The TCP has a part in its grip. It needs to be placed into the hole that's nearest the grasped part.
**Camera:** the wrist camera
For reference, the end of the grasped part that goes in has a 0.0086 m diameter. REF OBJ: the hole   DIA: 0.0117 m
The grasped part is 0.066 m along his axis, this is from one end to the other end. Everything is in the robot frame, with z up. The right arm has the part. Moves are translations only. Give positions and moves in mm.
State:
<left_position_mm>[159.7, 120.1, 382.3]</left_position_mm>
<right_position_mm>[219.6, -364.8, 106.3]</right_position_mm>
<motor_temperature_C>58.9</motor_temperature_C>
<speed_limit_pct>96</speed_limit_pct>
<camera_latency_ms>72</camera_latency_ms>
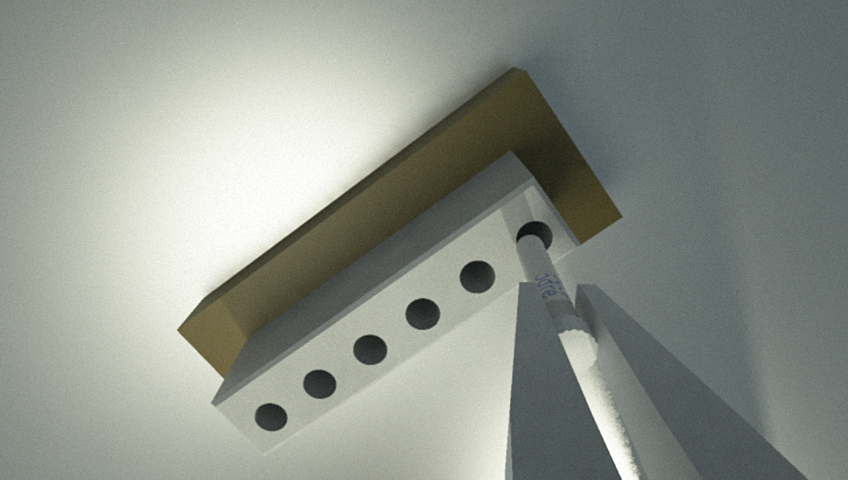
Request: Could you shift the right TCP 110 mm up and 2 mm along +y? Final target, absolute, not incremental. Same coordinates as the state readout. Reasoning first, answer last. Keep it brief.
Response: Now at [219.6, -364.8, 106.3]
Move by [0.0, 2.0, 110.0]
x: 219.6 + 0.0 = 219.6
y: -364.8 + 2.0 = -362.8
z: 106.3 + 110.0 = 216.3
Answer: [219.6, -362.8, 216.3]
